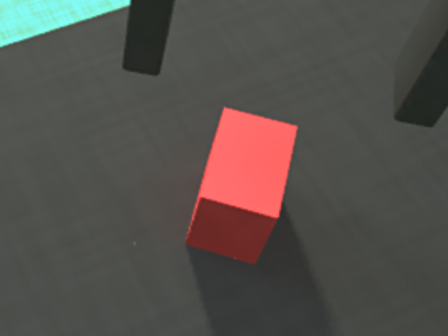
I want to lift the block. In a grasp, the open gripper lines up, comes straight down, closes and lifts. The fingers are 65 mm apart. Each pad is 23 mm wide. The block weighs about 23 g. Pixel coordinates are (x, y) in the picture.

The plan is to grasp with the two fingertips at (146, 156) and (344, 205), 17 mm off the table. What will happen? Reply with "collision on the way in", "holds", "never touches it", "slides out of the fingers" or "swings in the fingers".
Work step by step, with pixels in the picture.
Way in: clear.
The fingers overlap it by 15 mm from their tips.
Width at the pads: 23 mm
Once gripped, the pads press on it head-on.
Weight: about 23 g
Center of mass: (239, 186), 2 mm horizontally from the middle of where it's gripped
The pads can hold that.
Answer: holds
